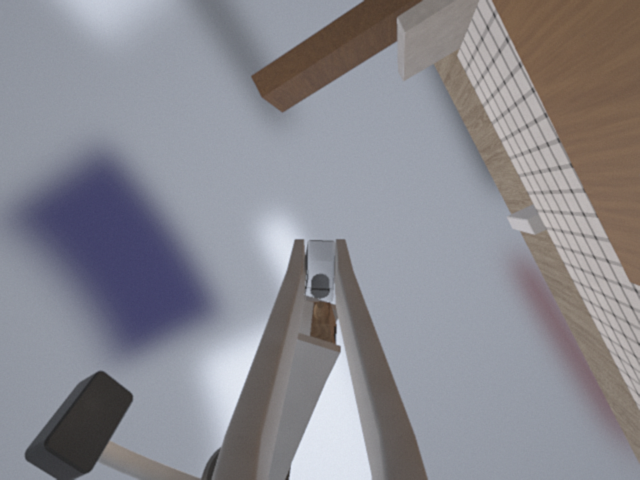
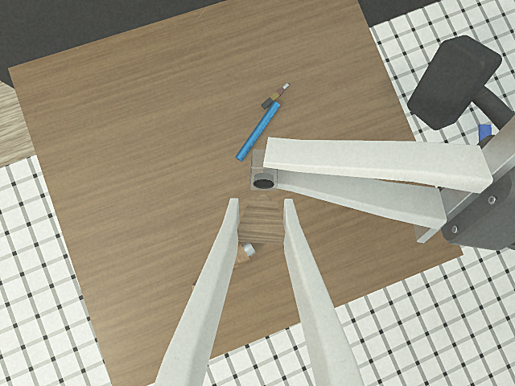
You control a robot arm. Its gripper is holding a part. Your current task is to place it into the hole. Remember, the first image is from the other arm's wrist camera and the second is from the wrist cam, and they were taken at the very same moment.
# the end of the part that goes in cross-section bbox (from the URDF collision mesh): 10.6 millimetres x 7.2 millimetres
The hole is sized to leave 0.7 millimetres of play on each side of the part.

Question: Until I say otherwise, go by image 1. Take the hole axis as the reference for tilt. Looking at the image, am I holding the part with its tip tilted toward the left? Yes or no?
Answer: Yes
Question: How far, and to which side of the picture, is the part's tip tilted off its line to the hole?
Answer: 3° to the left
